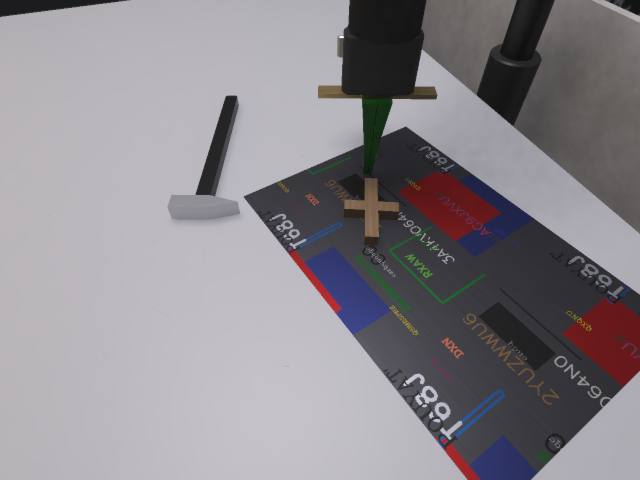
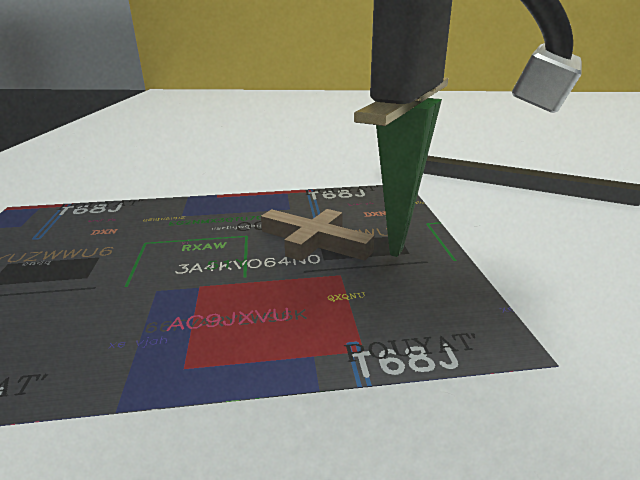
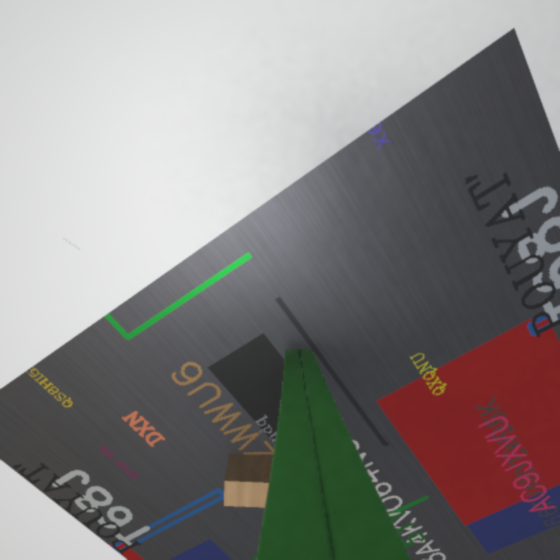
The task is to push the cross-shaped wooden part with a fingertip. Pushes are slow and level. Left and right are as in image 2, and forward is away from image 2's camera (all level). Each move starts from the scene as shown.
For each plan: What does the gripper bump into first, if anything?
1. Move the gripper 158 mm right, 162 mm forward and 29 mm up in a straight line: Nothing
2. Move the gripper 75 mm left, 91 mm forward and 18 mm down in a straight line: The cross-shaped wooden part
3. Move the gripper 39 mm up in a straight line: Nothing
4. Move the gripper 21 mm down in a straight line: The table
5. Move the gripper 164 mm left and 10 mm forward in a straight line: The cross-shaped wooden part
